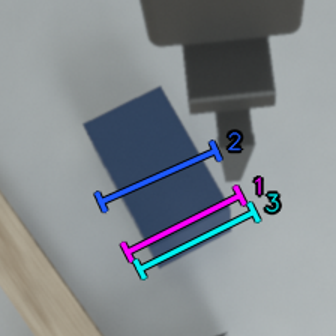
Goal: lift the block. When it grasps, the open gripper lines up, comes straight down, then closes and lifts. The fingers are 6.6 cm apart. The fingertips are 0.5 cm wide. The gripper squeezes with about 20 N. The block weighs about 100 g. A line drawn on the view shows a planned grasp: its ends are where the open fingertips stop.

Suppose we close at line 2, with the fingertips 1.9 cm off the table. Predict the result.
It's held firmly, and lifts cleanly.
